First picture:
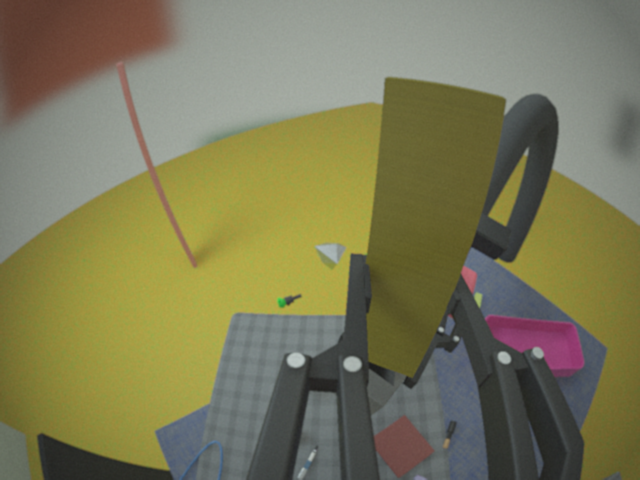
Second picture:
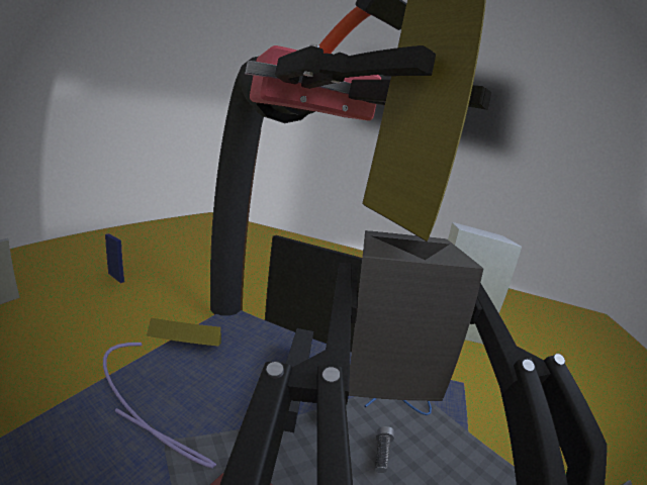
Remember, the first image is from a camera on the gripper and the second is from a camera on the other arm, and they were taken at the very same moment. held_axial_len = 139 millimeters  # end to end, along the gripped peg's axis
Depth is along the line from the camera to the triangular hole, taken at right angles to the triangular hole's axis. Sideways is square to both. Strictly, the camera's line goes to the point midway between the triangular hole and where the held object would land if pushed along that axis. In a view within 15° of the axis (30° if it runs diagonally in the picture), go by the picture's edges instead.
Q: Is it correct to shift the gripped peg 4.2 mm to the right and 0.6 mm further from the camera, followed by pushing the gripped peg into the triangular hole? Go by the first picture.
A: No. That move goes the wrong way. Tilt the gripped peg's tail end 7° to the right and 11° nearer to the camera, pivoting on its leading end. Roll it 13° clockwise, as seen from its tail end. Shift the gripped peg 4.2 mm to the left and 0.6 mm further from the camera. Then push it straight in.
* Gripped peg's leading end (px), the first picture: (387, 353)
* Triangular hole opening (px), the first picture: (379, 355)
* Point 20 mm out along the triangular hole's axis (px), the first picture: (385, 342)
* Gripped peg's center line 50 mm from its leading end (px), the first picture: (407, 292)
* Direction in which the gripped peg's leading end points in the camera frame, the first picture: [-0.03, 0.84, 0.54]
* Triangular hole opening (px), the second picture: (414, 245)
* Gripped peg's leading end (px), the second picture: (408, 220)
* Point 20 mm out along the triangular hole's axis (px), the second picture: (420, 199)
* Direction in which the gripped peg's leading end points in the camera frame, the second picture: [-0.19, 0.89, 0.42]
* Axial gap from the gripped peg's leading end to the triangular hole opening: 10.3 mm
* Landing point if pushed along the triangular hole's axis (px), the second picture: (405, 244)
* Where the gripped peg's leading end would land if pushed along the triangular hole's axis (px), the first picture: (384, 358)
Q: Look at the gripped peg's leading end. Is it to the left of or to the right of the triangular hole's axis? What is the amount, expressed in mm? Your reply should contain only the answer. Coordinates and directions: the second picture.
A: Left, 4.1 mm
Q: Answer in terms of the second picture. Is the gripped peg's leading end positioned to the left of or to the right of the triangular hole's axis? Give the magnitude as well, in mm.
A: Left, 4.1 mm
